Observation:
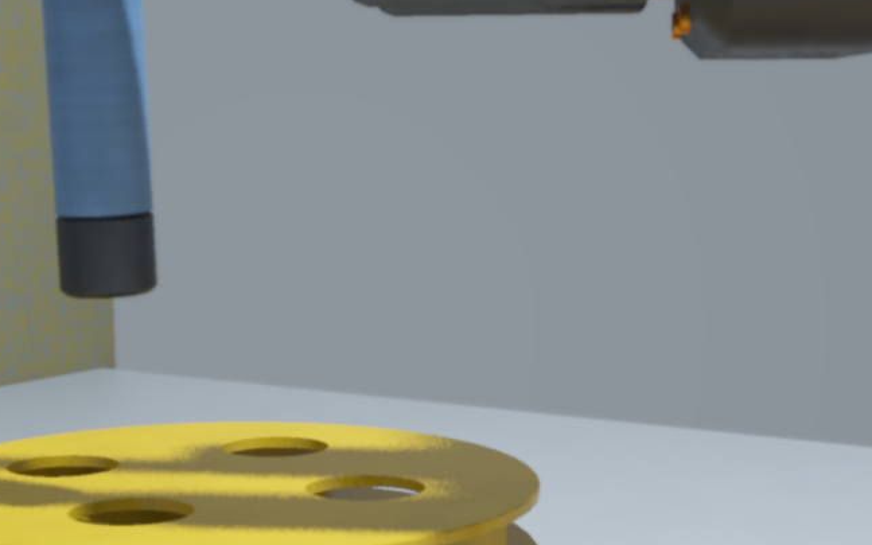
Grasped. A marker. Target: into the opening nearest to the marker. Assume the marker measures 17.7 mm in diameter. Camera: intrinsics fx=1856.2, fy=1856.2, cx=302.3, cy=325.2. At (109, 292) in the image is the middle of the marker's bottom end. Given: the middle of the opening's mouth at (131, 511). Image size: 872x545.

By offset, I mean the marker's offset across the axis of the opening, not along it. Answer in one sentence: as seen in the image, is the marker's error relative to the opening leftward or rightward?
Its error is leftward.

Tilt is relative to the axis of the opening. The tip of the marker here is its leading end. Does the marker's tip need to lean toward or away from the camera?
It needs to lean toward the camera.

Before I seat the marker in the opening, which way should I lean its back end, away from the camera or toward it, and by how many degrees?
Away from the camera, by 2 degrees.

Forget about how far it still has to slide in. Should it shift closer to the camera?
Yes

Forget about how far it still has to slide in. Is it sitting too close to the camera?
No

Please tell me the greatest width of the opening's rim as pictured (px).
127 px

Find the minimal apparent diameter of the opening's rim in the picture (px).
28 px

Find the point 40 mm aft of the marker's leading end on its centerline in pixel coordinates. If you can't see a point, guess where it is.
(95, 70)

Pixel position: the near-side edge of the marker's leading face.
(109, 298)

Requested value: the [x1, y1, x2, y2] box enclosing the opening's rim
[68, 497, 194, 526]

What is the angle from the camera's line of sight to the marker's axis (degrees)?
82°

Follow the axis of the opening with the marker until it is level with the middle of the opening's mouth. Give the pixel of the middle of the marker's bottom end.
(115, 509)
